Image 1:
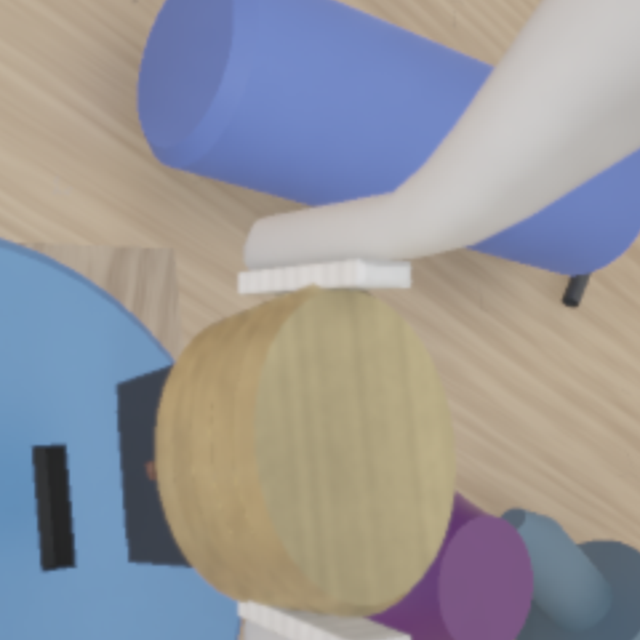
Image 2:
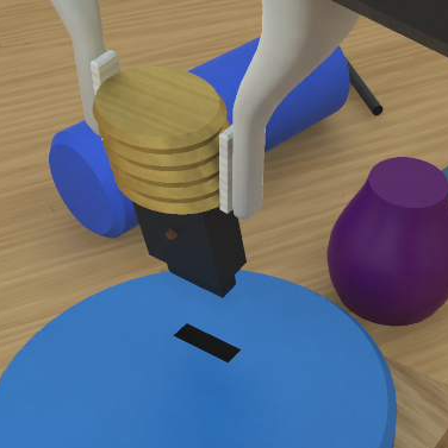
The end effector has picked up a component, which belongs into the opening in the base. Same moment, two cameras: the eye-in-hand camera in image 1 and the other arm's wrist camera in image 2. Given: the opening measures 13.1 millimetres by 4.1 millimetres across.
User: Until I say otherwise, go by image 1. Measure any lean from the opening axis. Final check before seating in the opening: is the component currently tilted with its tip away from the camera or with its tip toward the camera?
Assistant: It is tilted with its tip 7° away from the camera.

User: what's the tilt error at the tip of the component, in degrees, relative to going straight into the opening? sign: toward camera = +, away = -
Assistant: -7°

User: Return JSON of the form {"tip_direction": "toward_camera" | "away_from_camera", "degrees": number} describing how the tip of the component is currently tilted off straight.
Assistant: {"tip_direction": "away_from_camera", "degrees": 7}

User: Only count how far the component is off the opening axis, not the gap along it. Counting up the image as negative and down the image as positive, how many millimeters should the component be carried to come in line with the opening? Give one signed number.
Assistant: +2.6 mm

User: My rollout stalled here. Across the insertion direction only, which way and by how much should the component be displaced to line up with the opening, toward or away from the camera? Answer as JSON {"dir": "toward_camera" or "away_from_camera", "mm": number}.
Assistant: {"dir": "toward_camera", "mm": 3.8}

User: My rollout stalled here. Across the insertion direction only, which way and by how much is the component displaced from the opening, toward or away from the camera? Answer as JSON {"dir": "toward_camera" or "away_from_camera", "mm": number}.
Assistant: {"dir": "away_from_camera", "mm": 3.8}

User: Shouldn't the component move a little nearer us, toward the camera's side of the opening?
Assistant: Yes
